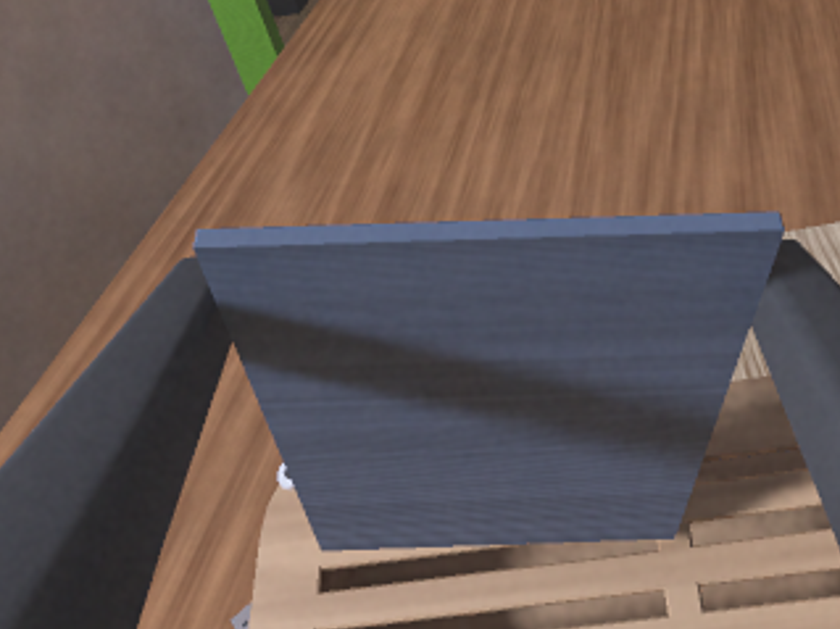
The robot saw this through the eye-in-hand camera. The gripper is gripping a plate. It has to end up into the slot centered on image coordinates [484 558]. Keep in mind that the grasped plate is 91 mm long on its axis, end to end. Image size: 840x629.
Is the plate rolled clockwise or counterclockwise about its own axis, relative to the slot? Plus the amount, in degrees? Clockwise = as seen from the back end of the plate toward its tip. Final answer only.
clockwise, 1°
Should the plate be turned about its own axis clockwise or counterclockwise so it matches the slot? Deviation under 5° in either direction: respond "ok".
ok
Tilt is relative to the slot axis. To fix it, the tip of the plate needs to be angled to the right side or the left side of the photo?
It needs to be angled to the right side.
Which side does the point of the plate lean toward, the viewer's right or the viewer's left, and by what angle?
The viewer's left, 13°
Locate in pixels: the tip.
(498, 538)
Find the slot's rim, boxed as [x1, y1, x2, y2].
[319, 524, 658, 592]
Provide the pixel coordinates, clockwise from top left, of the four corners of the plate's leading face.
(324, 537), (670, 525), (672, 539), (323, 551)
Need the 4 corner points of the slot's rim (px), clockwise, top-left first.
(321, 567), (654, 524), (658, 549), (319, 592)
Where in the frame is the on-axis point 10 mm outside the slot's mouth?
(469, 540)
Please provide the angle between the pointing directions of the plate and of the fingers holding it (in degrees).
66°
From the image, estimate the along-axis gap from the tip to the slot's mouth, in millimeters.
8.8 mm
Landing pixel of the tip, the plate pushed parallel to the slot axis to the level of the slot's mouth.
(510, 554)
